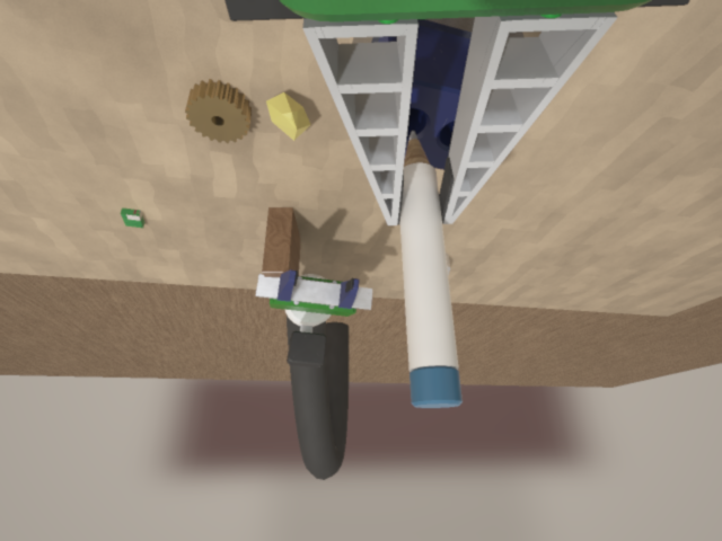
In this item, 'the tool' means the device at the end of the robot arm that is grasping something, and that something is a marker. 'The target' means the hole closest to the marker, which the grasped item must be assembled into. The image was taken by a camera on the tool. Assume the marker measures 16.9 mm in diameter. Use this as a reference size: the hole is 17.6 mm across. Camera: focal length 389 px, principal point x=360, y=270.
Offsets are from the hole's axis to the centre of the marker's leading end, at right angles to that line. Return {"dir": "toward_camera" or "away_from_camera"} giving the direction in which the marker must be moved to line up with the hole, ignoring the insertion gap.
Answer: {"dir": "toward_camera"}
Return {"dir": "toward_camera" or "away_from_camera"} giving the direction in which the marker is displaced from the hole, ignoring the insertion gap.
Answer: {"dir": "away_from_camera"}
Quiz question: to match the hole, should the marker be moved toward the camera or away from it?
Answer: Toward it
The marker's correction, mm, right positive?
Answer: -2.1 mm
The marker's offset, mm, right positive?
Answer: 2.1 mm
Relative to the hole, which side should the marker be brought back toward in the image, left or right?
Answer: Left
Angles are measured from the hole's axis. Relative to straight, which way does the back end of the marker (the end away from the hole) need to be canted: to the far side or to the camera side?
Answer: Camera side
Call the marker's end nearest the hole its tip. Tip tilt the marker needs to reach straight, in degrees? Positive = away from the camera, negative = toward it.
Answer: +2°
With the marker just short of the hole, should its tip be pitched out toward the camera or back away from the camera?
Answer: Back away from the camera
